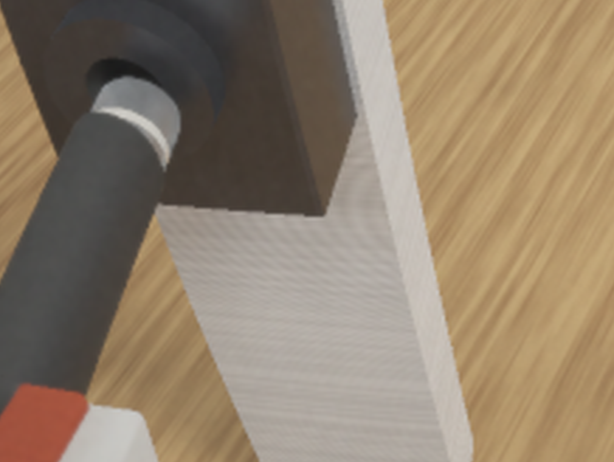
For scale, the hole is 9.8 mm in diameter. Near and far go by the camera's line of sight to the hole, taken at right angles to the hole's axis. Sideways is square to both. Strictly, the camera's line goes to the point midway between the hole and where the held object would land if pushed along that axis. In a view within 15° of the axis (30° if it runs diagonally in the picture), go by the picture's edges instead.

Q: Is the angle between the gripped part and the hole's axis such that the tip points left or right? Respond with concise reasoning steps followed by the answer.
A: Tip at (140, 110)
30 mm back along its center line: (46, 329)
If it were straight, that would be at (34, 328)
The difference has a component of 10.5 px right
At about 11.09 px/mm, that's 10.5 / 11.09 = 0.9 mm
Its rear end leans asin(0.9 / 30) = 2° that way, so its tip points left
So: Left

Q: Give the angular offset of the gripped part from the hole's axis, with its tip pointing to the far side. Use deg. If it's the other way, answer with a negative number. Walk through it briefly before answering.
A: If it were straight, the gripped part would be seen about 49° from end-on
It's seen about 47° from end-on
Its rear end leans 49 - 47 = 2° to the near side, so its tip points to the far side
So: +2

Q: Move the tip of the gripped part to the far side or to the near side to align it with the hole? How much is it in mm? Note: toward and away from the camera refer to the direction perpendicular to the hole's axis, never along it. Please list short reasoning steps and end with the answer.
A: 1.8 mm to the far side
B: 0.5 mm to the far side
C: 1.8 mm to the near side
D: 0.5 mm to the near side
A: Tip at (140, 110), hole at (126, 93)
Gap along the axis ≈ 2.7 mm
Pushed straight in, it lands at (149, 93)
Its miss has a component of 10.9 px to the near side
Scale that way ≈ 6.13 px/mm
Offset = 10.9 / 6.13 = 1.8 mm
So: A

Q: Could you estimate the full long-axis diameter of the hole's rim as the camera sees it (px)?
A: 90

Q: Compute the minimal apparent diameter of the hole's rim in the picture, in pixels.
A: 59

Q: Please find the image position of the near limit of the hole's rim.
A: (140, 66)

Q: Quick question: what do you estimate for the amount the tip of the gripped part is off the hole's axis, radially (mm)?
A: 2.8
